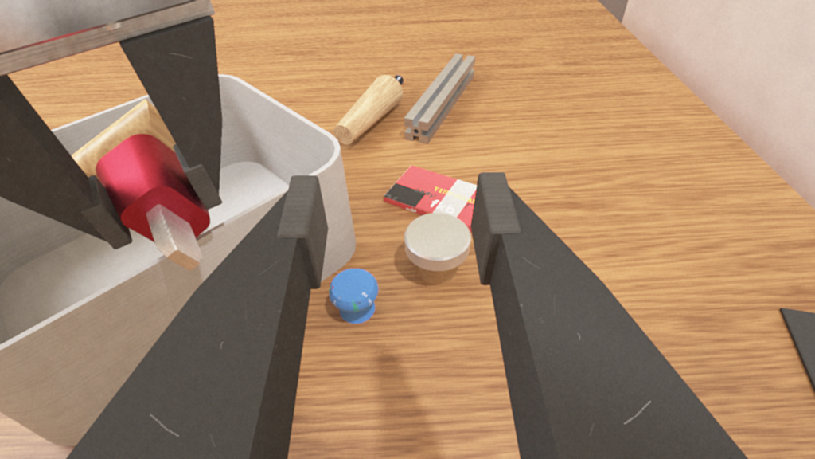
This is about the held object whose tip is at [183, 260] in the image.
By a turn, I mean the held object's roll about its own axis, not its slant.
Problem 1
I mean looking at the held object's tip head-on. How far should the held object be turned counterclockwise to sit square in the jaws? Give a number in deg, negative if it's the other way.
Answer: -19
